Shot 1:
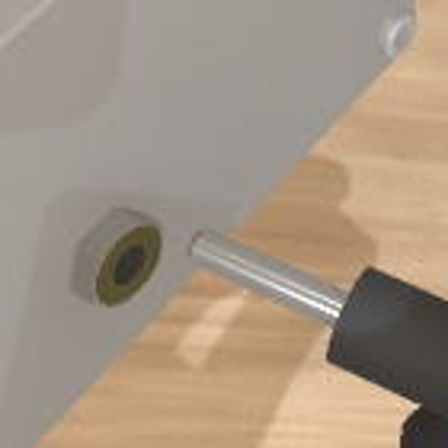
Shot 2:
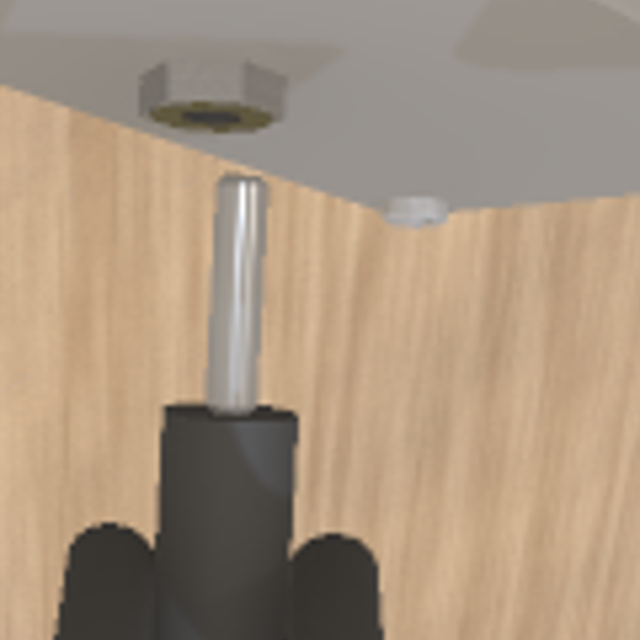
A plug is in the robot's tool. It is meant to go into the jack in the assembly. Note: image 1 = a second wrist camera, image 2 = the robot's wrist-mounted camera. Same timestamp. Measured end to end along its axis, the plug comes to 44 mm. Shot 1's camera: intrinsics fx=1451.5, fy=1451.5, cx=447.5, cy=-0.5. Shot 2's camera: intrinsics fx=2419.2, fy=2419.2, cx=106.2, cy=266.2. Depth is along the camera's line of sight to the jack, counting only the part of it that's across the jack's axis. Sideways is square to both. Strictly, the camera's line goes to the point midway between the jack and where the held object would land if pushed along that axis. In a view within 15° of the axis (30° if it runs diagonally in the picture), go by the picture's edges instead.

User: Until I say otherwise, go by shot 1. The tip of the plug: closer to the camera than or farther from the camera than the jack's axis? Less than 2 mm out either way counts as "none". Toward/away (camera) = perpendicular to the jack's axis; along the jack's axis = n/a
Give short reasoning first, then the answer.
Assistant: Shot 1: tip at (194, 243), jack at (129, 265)
Shot 2: tip at (243, 175), jack at (211, 117)
Let g be the gap along the axis, d the offset away from shot 1's camera, and s the offset downward in shot 1
s ≈ -5.3 mm
In shot 1 it looks 4.3 mm out along the axis: 0.85 g + 0.53 d + 0.01 s = 4.3
In shot 2 it looks 2.6 mm across the axis (right is positive): -0.56 d - 0.83 s = 2.6
Solving: g = 3.1 mm, d = 3.2 mm
Answer: Farther

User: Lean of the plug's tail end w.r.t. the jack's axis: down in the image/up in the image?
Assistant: Up

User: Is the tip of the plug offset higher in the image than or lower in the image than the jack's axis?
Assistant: Higher

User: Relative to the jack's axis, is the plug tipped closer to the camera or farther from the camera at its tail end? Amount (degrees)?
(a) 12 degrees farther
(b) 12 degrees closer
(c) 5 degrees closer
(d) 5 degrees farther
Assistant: a
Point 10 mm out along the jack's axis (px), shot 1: (201, 312)
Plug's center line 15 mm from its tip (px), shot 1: (323, 302)
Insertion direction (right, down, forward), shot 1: [-0.81, -0.39, 0.44]
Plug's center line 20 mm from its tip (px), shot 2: (229, 437)
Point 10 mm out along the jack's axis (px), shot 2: (206, 251)
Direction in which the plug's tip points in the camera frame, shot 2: [0.05, -1.00, -0.08]
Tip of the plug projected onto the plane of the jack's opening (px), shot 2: (244, 136)
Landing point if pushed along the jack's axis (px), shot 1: (173, 229)

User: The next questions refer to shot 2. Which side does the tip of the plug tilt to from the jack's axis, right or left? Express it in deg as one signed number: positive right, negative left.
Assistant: 1

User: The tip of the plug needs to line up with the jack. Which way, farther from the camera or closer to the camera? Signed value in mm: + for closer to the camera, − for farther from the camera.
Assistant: 5.7

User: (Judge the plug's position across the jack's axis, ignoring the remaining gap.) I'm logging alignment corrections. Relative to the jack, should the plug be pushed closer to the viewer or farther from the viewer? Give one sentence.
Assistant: It should be pushed closer to the viewer.
